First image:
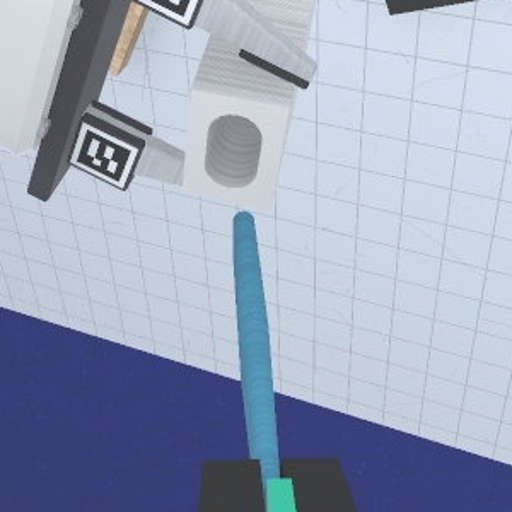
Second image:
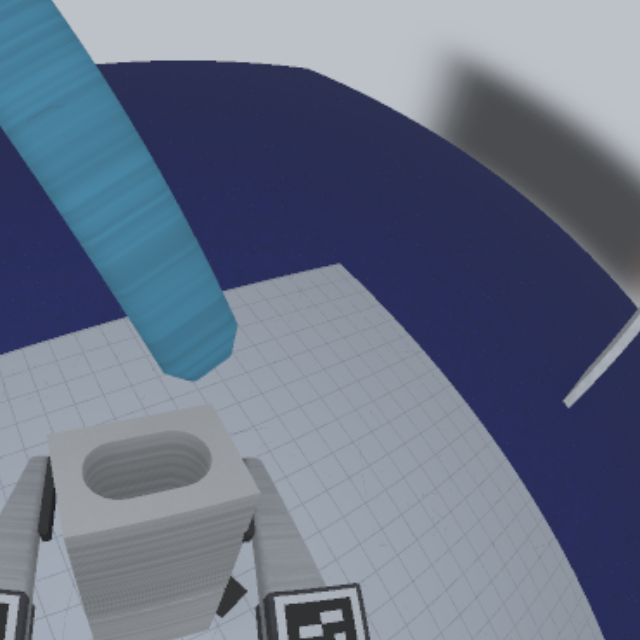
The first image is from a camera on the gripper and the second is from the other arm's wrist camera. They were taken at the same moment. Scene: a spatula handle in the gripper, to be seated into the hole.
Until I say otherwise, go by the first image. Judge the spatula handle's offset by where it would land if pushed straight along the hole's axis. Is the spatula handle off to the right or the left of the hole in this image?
The right

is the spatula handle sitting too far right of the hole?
yes

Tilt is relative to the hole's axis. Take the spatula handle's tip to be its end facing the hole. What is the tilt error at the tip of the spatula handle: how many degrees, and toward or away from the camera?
27° away from the camera

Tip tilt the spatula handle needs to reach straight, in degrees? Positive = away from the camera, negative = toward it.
-27°

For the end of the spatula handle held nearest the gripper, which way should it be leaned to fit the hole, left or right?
left

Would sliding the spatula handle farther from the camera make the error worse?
Yes

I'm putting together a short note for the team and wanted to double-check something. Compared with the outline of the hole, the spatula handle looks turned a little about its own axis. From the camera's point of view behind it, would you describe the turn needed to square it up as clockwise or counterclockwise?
Clockwise

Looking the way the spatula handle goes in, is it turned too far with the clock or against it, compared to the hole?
Against it
